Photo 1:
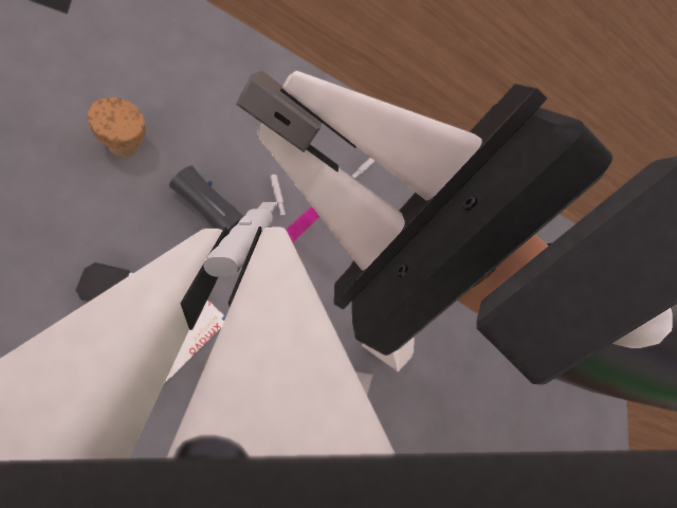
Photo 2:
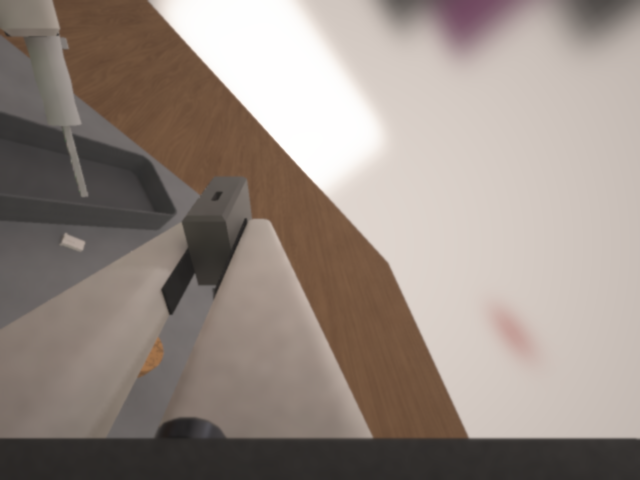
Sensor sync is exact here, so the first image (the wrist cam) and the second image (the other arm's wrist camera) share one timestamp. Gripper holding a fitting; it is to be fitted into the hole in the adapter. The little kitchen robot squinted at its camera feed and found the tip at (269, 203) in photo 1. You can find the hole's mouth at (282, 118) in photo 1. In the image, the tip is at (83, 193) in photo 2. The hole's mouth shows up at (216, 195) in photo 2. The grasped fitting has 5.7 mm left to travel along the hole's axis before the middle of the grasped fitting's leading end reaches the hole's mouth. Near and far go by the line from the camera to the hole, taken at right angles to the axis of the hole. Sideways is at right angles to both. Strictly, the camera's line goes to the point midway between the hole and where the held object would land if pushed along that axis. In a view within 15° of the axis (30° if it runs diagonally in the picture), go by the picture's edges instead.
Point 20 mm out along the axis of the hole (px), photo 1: (272, 133)
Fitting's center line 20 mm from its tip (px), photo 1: (254, 222)
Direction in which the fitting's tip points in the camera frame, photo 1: [0.05, -0.43, 0.90]
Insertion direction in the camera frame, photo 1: [0.00, -0.54, 0.84]
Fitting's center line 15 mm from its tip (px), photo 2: (63, 120)
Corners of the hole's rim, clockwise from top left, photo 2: (216, 191), (223, 191), (217, 200), (210, 200)
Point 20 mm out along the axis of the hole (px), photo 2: (201, 113)
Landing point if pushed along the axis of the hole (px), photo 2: (93, 216)
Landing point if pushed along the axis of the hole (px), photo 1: (272, 197)
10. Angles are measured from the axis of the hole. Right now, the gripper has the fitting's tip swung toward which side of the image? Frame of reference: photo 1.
Right
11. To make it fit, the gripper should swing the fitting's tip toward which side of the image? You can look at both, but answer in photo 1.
Left
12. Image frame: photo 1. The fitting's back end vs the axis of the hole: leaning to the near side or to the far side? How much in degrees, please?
4 degrees to the near side
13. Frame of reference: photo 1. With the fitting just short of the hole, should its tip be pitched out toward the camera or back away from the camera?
Out toward the camera
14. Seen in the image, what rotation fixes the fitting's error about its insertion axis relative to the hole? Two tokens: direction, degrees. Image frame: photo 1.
clockwise 38
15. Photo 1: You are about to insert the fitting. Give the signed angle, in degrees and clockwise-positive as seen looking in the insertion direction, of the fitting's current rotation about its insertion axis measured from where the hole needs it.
-38°
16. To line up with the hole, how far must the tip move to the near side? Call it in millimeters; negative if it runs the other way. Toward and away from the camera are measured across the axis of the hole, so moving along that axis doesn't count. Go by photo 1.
26.4
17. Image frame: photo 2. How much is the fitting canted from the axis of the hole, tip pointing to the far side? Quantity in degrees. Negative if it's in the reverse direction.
-4
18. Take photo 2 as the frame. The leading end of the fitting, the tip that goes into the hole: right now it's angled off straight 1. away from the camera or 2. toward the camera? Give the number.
2
